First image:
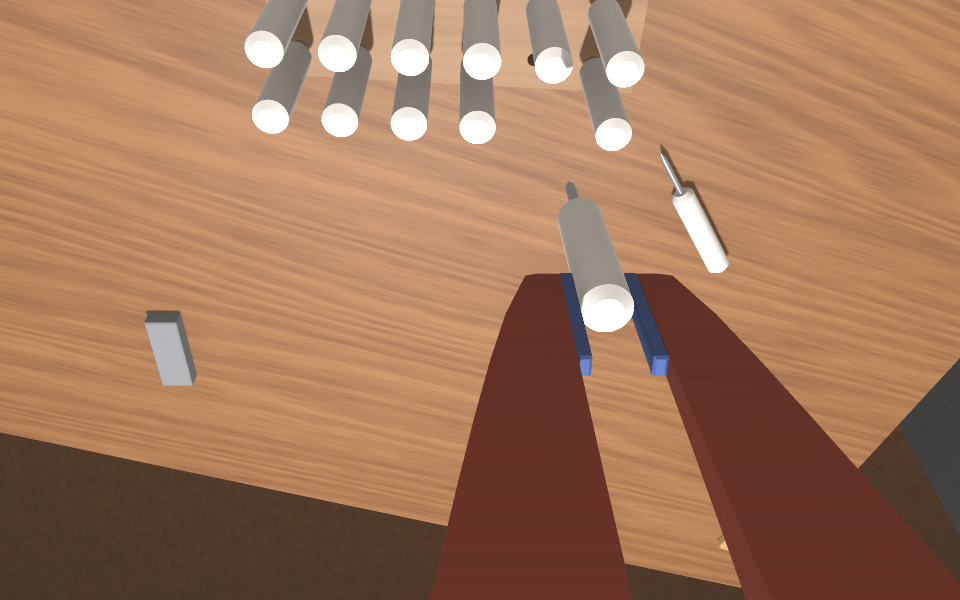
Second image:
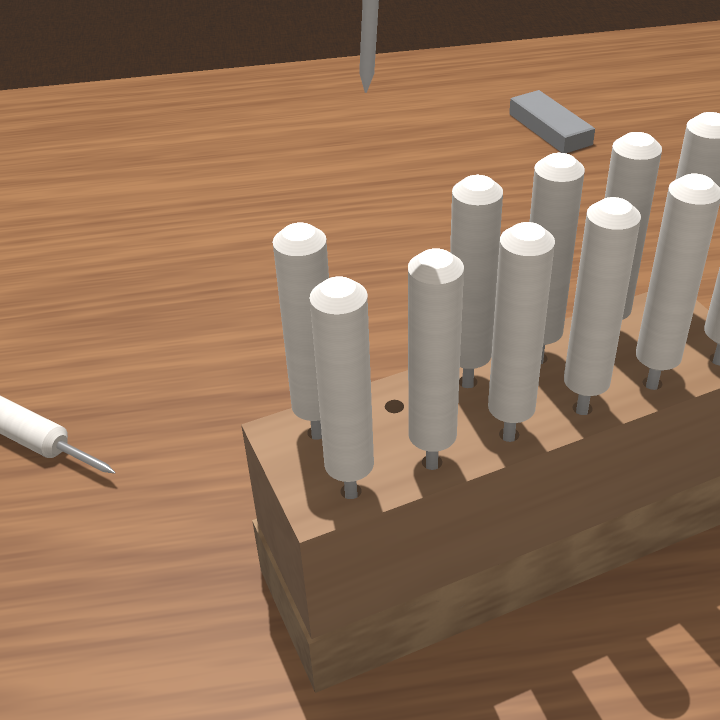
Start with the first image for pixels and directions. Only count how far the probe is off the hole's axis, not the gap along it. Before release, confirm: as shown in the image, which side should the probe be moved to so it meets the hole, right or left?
Left

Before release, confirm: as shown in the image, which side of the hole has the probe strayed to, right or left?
Right

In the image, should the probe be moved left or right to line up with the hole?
Left

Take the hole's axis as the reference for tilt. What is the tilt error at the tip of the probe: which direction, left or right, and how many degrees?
Left, 2°

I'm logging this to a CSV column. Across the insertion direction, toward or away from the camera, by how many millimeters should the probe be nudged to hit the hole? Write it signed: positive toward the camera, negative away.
2.0

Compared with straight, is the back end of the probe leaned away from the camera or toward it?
Toward the camera
